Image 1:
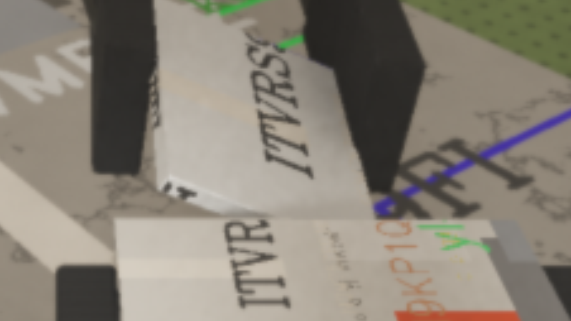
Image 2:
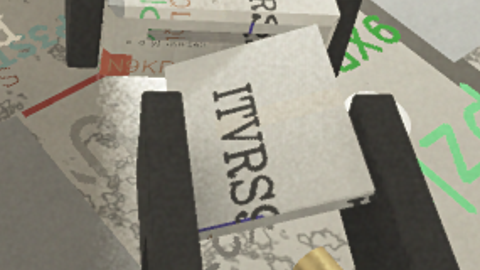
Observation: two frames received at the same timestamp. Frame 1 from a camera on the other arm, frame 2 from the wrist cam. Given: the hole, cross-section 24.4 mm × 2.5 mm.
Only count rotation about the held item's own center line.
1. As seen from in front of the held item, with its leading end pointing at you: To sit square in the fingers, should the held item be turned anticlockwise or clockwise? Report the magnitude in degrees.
22° anticlockwise
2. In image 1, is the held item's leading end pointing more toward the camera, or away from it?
Toward
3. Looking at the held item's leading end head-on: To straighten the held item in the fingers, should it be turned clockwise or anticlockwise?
Anticlockwise
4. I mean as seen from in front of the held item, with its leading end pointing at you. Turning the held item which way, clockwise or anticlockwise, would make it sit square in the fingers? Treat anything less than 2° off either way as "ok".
Anticlockwise
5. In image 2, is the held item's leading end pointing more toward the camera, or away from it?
Away
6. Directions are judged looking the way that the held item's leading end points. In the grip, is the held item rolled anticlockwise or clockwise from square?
Anticlockwise
